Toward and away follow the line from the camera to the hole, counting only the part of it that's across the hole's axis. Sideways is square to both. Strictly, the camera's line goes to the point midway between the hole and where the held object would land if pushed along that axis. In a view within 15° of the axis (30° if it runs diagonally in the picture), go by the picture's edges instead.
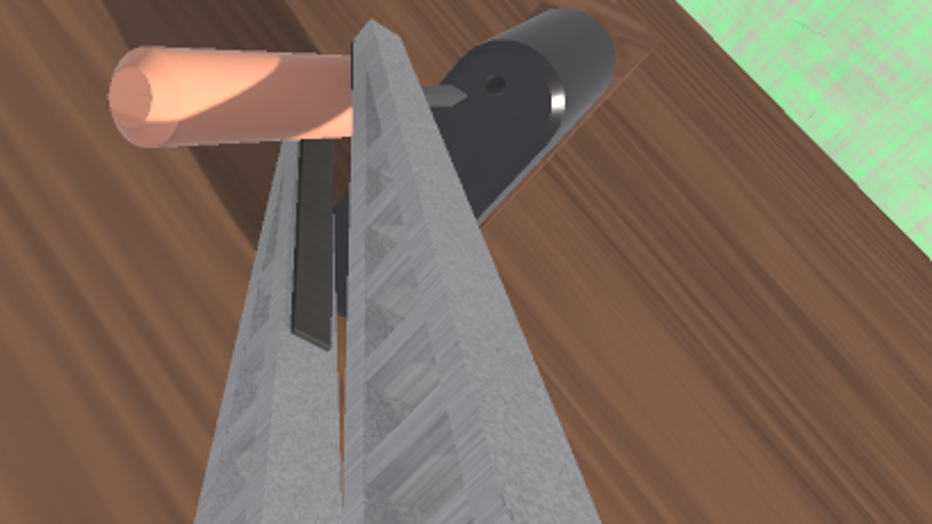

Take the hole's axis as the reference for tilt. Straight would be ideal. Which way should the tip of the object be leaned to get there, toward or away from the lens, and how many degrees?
Away from the lens, 4°
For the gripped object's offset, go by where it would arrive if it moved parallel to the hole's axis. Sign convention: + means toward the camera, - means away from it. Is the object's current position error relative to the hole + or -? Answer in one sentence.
The error is -.
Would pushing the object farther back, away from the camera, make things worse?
Yes
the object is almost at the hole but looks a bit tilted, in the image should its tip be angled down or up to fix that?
its tip should be angled up.
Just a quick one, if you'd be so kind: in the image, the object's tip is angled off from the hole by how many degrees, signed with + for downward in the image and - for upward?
+15°
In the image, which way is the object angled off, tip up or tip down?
Tip down
